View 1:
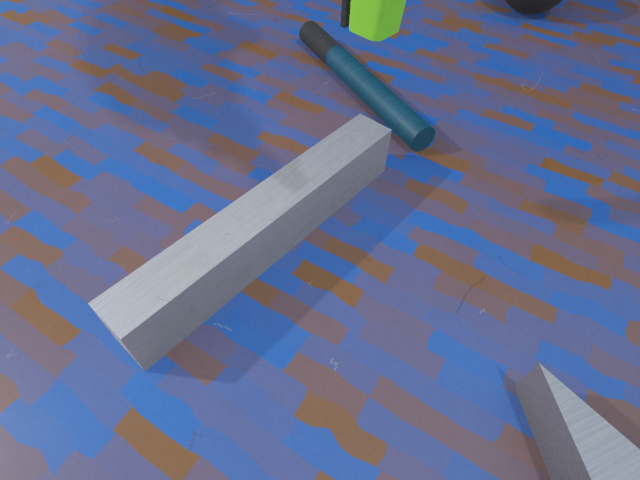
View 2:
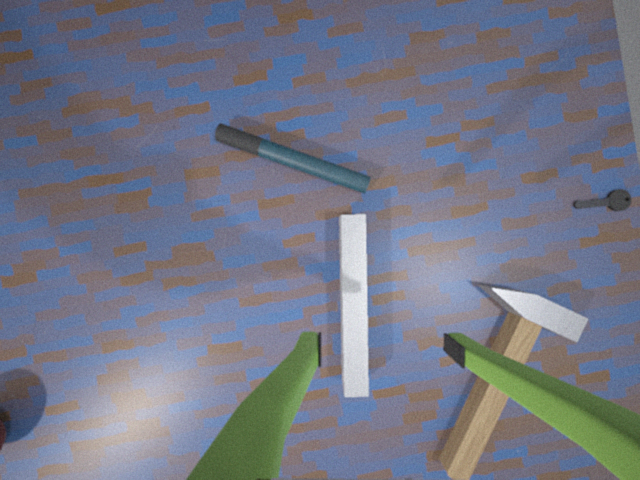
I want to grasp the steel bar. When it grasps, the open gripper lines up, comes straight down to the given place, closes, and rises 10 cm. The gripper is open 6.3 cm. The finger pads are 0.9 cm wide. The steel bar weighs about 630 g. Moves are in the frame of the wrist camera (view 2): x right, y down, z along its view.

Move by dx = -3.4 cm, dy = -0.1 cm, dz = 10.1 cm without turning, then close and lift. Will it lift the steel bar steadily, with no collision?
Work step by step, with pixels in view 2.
Open fingertips: (282, 297) and (353, 297)
Their height above the table: 0.9 cm
Way in: a finger hits the steel bar at (356, 297).
Answer: No
